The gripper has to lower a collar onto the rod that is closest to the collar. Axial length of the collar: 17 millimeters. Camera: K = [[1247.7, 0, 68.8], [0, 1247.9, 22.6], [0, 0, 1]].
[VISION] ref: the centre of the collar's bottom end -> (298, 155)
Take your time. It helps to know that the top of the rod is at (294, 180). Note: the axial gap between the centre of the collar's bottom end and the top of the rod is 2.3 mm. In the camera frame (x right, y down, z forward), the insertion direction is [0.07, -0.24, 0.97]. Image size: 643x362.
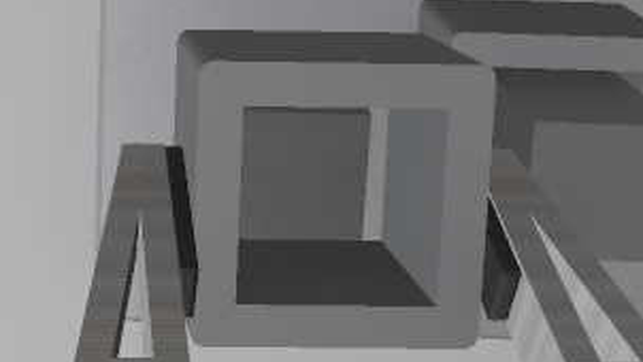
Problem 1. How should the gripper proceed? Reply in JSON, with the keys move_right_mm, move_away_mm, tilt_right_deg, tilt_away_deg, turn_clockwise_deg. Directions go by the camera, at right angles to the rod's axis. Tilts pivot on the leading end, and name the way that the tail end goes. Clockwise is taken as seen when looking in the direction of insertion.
{"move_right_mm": -1.1, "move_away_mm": 3.3, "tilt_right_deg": -7, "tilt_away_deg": 4, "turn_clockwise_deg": 0}
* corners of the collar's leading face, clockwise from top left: (176, 28), (431, 32), (416, 277), (169, 274)
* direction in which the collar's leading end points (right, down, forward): [-0.02, -0.14, 0.99]
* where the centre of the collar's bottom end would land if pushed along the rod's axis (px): (296, 147)
